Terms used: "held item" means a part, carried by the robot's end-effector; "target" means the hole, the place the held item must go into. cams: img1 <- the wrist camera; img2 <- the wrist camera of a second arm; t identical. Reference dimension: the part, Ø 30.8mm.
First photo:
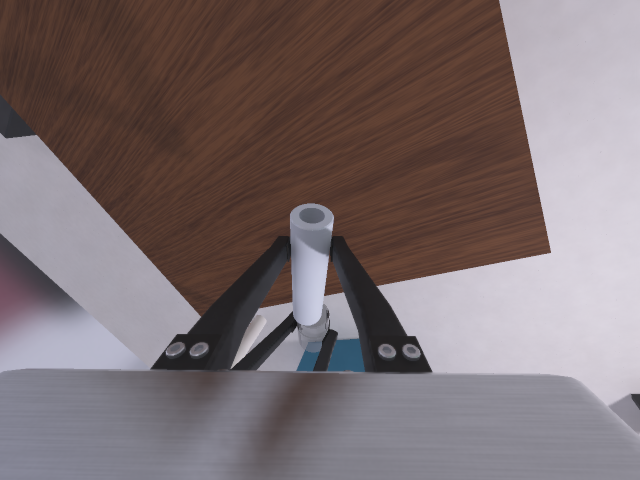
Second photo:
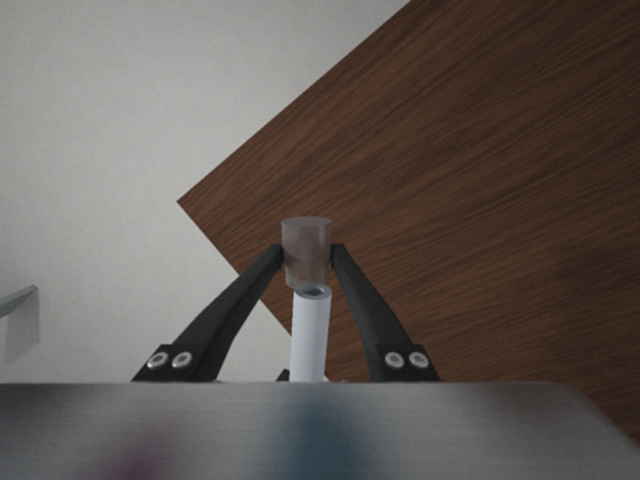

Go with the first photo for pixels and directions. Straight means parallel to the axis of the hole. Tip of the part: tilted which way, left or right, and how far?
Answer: 2.9° to the left
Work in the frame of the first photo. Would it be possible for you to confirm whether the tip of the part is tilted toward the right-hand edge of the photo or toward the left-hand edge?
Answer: It is tilted toward the left-hand edge.
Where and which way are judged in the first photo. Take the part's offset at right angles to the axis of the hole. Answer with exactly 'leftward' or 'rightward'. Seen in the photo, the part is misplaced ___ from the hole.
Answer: leftward
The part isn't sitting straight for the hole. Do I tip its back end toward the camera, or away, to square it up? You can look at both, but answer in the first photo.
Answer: Away
